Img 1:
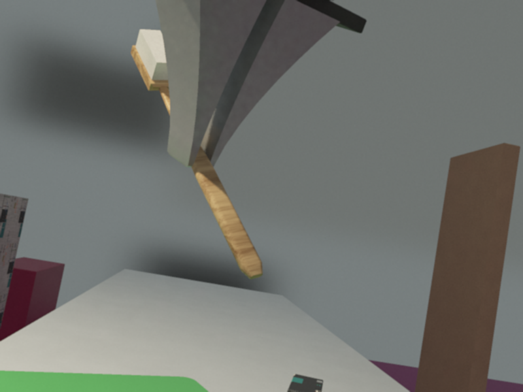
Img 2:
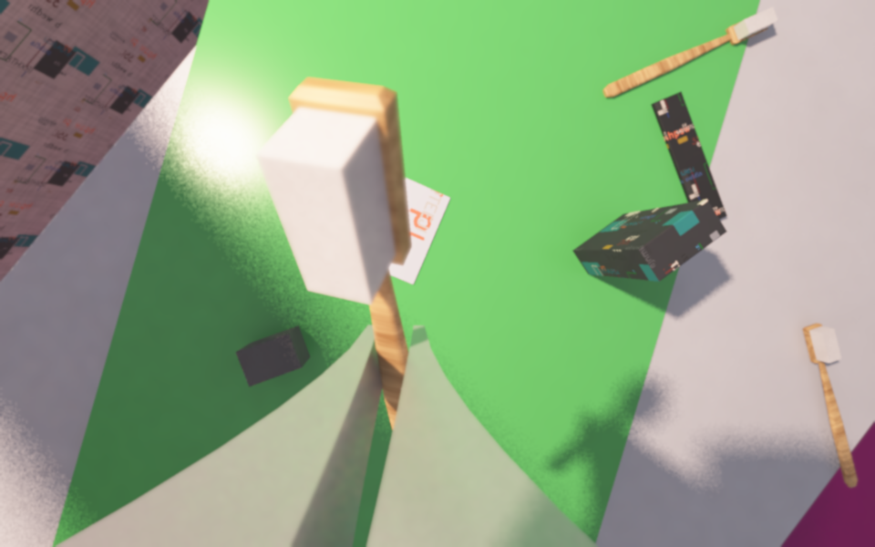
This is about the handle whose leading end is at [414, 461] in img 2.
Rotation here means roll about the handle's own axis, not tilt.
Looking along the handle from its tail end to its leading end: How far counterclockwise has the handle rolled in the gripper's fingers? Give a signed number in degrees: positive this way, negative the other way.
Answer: -15
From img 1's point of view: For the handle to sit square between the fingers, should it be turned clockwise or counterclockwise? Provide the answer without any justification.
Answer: Clockwise
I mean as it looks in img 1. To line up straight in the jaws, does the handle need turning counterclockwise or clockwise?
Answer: Clockwise
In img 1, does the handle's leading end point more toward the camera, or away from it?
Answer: Toward
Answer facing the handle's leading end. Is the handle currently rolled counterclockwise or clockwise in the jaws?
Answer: Counterclockwise
